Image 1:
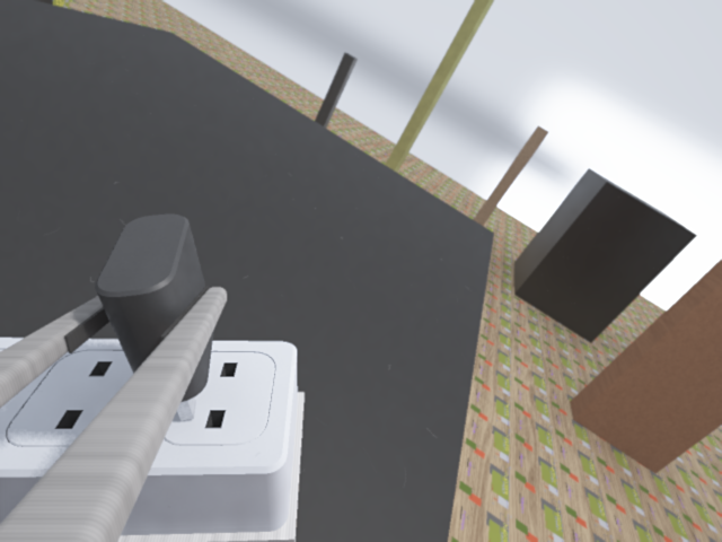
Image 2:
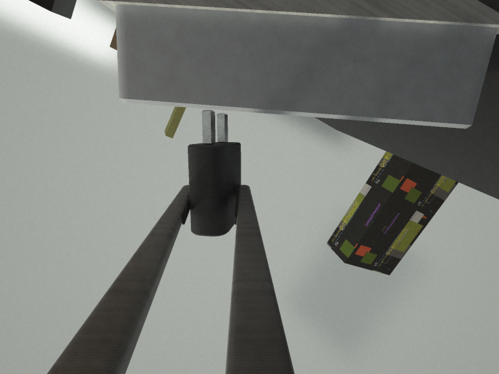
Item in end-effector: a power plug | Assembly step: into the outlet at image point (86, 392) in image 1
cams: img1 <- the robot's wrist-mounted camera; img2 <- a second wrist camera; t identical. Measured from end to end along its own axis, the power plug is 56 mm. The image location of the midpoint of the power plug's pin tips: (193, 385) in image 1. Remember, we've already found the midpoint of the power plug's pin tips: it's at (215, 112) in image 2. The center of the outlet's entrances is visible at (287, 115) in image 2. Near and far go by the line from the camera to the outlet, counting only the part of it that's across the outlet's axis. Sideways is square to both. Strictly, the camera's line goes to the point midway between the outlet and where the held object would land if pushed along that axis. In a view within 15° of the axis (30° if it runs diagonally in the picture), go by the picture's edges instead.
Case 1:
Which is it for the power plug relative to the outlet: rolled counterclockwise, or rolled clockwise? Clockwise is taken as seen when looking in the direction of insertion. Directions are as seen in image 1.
counterclockwise
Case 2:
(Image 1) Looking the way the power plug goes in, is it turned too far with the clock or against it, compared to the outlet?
Against it
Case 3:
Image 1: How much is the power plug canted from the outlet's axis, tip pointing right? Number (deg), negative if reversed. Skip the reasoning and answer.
6
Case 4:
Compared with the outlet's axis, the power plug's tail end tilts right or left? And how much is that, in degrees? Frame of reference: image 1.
6° left
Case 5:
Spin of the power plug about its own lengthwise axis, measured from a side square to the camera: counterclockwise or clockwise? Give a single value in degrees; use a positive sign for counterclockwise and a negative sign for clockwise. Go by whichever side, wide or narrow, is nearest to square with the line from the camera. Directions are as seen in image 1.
-20
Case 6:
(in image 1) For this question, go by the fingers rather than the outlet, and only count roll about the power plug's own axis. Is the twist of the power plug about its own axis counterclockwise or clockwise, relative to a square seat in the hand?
counterclockwise
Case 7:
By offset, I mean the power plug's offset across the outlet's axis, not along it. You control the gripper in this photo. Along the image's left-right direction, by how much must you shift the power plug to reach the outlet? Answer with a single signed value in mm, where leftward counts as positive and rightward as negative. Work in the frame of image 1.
+31.1 mm
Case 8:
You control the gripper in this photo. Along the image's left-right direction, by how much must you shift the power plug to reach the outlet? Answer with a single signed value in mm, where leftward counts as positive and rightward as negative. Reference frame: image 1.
+31.1 mm
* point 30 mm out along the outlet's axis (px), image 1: (60, 321)
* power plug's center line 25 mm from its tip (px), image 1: (175, 332)
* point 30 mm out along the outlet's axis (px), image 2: (281, 176)
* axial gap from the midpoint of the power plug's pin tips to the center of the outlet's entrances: 1.2 mm
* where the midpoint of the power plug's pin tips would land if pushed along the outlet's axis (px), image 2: (216, 109)
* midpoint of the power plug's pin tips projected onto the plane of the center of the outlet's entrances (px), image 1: (193, 388)
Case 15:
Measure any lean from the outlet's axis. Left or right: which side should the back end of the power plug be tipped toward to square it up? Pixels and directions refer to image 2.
Left
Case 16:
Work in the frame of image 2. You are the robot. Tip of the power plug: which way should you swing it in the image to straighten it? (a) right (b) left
a
